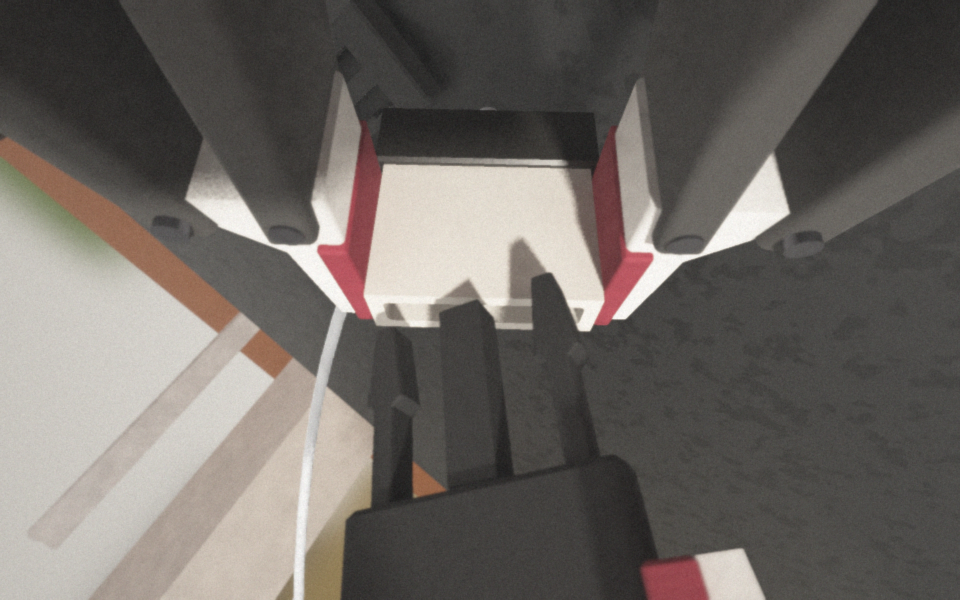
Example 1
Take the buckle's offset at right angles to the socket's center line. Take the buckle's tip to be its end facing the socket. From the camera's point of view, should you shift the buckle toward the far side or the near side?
The far side

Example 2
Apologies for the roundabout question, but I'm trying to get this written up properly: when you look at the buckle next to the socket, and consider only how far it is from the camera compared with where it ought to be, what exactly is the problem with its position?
It's too close to the camera

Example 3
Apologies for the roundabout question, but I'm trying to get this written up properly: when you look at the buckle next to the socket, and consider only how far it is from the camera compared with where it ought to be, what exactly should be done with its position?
Move it farther from the camera

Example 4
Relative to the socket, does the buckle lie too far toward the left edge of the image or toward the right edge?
It lies too far toward the left edge.

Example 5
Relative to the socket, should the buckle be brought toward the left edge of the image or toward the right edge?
It should be brought toward the right edge.

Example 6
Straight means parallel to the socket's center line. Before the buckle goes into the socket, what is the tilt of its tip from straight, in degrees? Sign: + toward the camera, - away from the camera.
-8°

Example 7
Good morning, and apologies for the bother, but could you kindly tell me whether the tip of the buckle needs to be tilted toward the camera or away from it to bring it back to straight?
Toward

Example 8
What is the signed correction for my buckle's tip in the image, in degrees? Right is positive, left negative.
6°

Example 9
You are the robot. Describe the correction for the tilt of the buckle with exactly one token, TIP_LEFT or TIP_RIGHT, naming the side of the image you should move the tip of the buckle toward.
TIP_RIGHT

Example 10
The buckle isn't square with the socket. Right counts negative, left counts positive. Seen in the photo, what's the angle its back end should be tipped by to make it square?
6°

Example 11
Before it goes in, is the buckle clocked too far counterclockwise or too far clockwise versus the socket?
counterclockwise

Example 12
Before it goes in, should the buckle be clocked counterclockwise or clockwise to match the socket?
clockwise

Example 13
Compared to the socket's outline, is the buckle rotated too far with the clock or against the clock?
against
